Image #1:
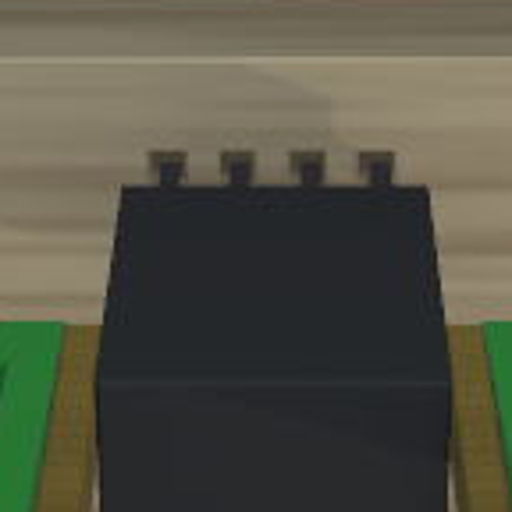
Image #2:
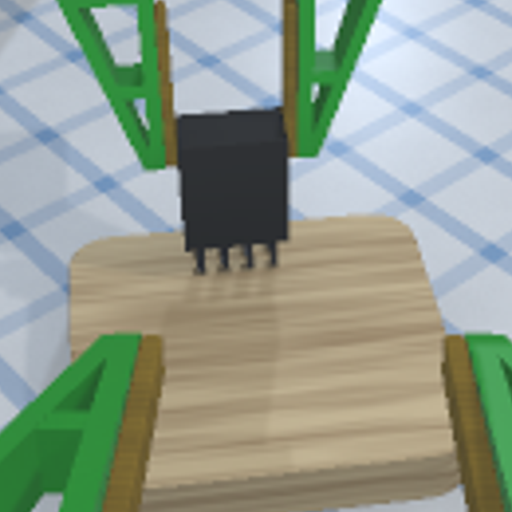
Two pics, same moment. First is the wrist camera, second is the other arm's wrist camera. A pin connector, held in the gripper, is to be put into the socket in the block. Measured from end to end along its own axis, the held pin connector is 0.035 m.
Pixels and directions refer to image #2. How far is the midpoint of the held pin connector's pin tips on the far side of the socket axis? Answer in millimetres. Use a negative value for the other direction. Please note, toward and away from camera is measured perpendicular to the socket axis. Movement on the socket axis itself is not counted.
-0.1
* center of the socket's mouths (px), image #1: [271, 199]
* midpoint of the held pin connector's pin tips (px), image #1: [275, 202]
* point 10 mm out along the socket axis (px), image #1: [271, 264]
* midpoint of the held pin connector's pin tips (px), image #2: [236, 259]
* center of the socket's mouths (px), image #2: [234, 259]
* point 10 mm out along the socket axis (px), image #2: [233, 223]
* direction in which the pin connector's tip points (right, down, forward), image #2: [0.00, 0.74, 0.67]
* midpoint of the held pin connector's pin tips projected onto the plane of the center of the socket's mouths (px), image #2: [236, 259]
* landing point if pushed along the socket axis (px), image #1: [275, 201]
